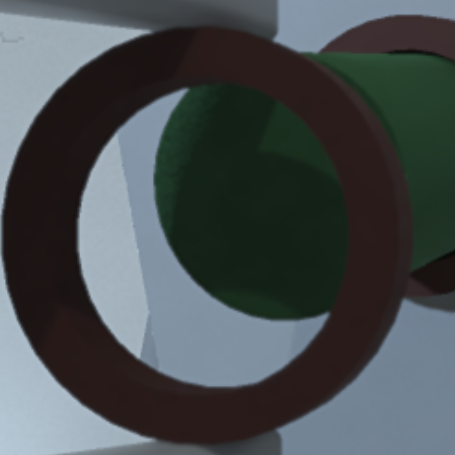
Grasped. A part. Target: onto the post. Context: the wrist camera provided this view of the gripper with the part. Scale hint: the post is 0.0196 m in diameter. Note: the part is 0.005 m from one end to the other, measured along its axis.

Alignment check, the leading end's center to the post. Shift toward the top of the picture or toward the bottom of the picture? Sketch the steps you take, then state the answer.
Leading end at [219, 235], post at [276, 188]
Gap along the axis ≈ 6.7 mm
Pushed straight on, it lands at [258, 224]
Its miss has a component of 30.5 px toward the bottom of the picture
Scale that way ≈ 13.78 px/mm
Offset = 30.5 / 13.78 = 2.2 mm
Answer: up
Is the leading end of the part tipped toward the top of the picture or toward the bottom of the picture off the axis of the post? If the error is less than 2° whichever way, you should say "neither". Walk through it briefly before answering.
Leading end at [219, 235]
10 mm back along its center line: [161, 236]
If it were straight, that would be at [149, 255]
The difference has a component of 15.9 px toward the top of the picture
At about 16.42 px/mm, that's 15.9 / 16.42 = 1.0 mm
Its rear end leans asin(1.0 / 10) = 6° that way, so its leading end points toward the bottom of the picture
Answer: down
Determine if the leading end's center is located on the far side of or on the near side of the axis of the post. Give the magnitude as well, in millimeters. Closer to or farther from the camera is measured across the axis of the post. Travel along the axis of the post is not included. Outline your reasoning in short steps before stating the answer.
Leading end at [219, 235], post at [276, 188]
Gap along the axis ≈ 6.7 mm
Pushed straight on, it lands at [258, 224]
Its miss has a component of 27.3 px to the far side
Scale that way ≈ 12.72 px/mm
Offset = 27.3 / 12.72 = 2.1 mm
Answer: far side, 2.1 mm
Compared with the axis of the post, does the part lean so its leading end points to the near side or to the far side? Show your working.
If it were straight, the part would be seen about 26° from end-on
It's seen about 20° from end-on
Its rear end leans 26 - 20 = 6° to the near side, so its leading end points to the far side
Answer: far side
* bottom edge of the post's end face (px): [311, 318]
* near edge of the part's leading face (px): [409, 189]
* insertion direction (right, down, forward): [0.25, -0.12, 0.96]
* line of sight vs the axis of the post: 23°
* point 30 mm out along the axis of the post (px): [50, 240]
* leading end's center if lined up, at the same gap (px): [239, 196]
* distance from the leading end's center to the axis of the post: 3.1 mm
